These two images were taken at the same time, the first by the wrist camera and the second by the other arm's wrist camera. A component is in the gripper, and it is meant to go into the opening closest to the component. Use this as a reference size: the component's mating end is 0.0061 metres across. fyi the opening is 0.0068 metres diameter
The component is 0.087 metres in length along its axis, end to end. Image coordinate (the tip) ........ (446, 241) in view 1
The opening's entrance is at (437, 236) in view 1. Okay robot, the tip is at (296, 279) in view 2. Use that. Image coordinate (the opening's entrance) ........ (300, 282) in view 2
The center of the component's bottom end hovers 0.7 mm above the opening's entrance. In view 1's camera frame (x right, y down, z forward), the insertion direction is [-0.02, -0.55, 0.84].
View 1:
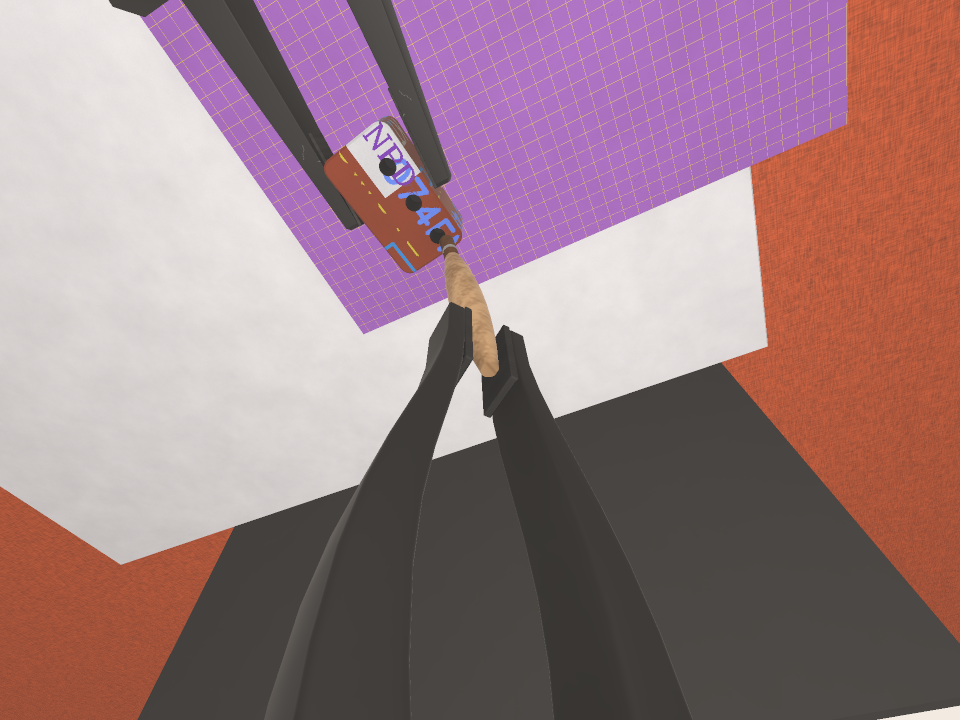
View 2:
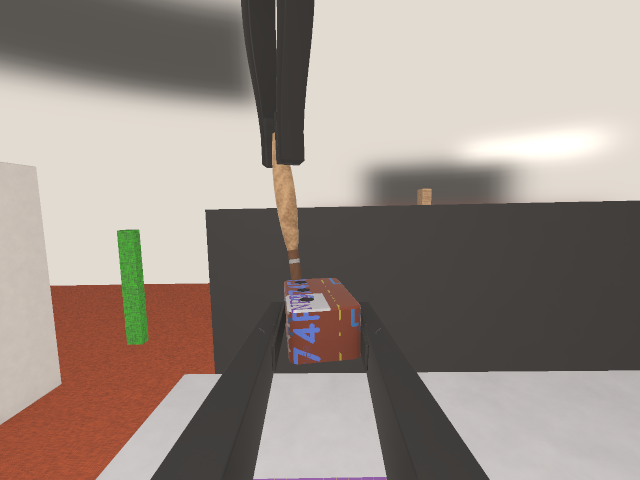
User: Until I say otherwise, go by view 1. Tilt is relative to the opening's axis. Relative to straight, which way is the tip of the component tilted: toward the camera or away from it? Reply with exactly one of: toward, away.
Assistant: toward
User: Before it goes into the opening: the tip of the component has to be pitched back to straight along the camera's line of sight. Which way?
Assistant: Away from the lens
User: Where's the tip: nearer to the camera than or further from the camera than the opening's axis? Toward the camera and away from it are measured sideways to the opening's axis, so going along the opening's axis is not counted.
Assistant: further
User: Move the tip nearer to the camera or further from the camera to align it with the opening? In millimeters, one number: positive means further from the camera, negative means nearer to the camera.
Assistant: -1.4
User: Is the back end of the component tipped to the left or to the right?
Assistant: right
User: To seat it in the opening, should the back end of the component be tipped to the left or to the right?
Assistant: left
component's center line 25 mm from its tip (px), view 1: (455, 268)
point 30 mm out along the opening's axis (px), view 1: (433, 262)
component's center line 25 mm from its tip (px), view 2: (291, 237)
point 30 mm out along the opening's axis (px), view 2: (299, 229)
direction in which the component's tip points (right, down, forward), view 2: [0.14, 0.99, -0.05]
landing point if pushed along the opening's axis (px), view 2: (296, 280)
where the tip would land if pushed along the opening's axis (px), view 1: (446, 240)
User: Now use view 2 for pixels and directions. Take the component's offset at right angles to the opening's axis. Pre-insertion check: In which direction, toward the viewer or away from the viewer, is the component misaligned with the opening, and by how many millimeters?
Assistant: Away from the viewer, 3.7 mm
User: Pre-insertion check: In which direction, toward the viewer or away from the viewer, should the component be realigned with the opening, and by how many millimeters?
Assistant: Toward the viewer, 3.7 mm
